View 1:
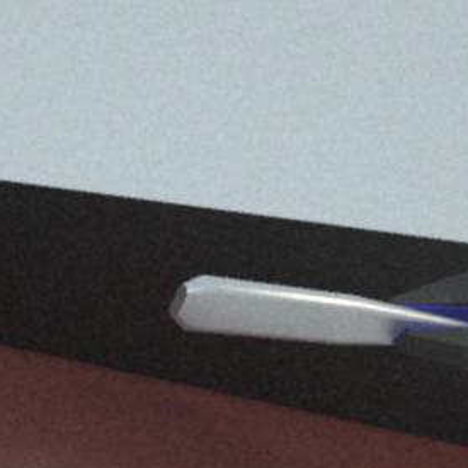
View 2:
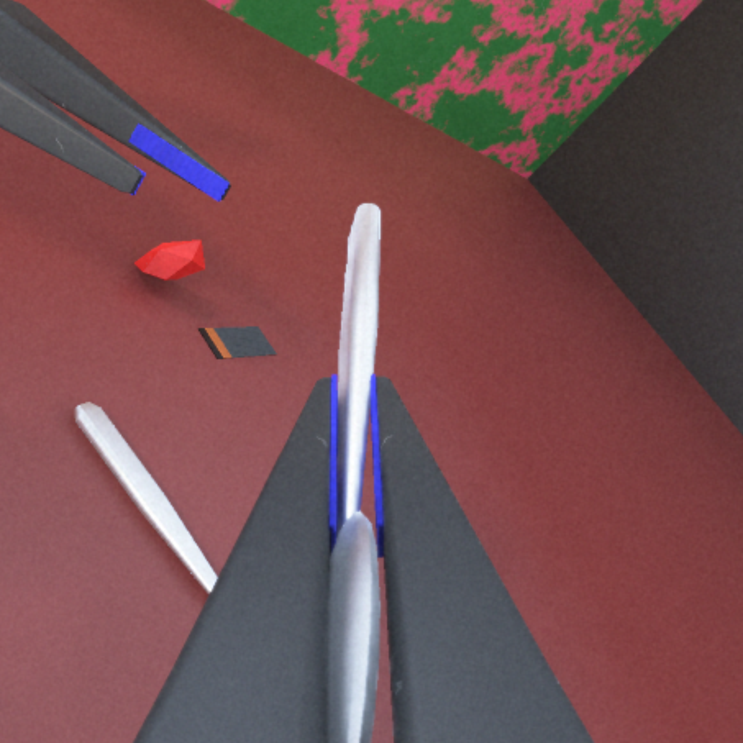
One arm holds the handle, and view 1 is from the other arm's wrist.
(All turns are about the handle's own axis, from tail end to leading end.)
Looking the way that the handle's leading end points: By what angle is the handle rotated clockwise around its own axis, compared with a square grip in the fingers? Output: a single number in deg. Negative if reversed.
15
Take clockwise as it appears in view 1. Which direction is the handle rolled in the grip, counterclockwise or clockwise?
Counterclockwise
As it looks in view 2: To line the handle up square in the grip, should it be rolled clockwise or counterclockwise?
Counterclockwise
